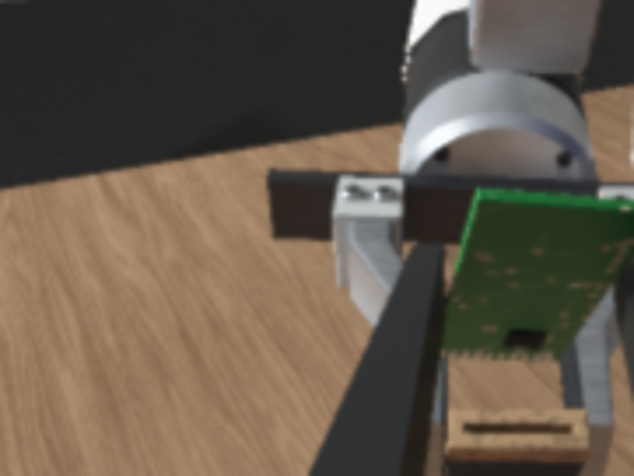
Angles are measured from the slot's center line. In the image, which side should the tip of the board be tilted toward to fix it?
Right
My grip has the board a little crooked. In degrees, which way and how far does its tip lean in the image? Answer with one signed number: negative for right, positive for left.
6°
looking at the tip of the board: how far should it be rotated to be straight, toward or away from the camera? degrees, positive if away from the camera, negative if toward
-8°
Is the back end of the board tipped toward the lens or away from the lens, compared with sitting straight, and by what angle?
Toward the lens, 8°
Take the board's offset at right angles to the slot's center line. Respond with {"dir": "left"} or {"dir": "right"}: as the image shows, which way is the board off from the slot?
{"dir": "left"}
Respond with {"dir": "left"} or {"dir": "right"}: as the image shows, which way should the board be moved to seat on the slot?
{"dir": "right"}
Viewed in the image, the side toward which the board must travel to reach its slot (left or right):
Right
